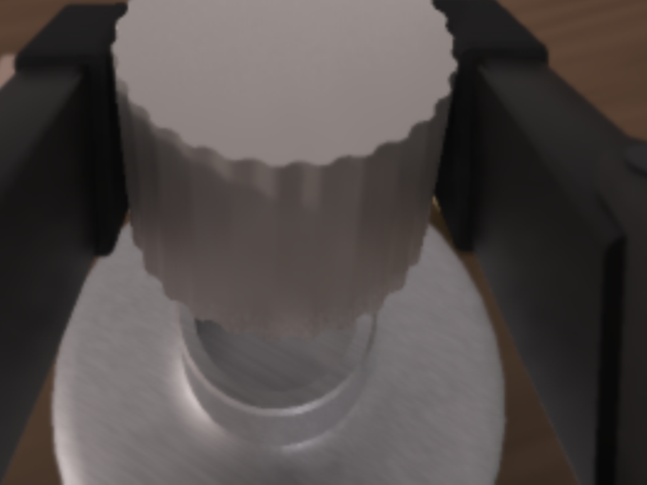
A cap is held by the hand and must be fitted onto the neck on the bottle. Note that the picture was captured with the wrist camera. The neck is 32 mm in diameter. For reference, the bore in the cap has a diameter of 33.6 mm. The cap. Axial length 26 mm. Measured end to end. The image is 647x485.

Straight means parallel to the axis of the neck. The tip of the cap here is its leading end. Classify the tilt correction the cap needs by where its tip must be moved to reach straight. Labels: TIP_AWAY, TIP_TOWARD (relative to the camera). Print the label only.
TIP_AWAY

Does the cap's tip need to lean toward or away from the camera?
It needs to lean away from the camera.

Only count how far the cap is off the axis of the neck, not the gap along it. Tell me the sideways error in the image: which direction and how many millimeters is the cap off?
Right, 1 mm

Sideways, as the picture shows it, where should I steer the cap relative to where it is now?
Further left

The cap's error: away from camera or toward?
Toward the camera.

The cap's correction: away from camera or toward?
Away from the camera.

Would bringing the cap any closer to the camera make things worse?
Yes

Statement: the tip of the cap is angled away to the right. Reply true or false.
false

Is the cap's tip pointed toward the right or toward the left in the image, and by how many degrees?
Toward the left, 2°

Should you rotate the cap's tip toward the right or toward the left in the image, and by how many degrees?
Toward the right, 2°
